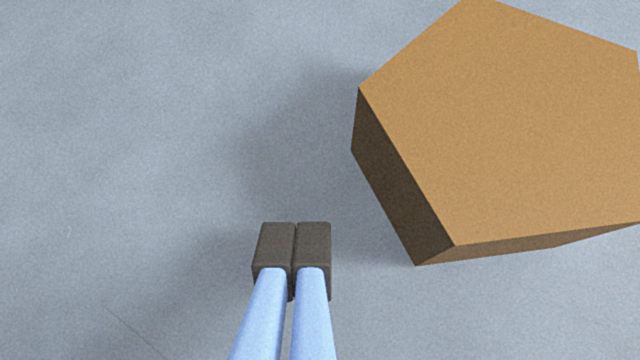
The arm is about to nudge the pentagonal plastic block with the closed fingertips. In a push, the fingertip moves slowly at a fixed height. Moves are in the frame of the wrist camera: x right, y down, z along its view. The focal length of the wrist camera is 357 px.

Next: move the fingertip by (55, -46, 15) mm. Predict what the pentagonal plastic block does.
It slides, and turns clockwise by about 30° (seen from above).

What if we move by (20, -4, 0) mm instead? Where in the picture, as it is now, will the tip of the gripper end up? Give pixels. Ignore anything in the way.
(360, 226)

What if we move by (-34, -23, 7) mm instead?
(194, 165)
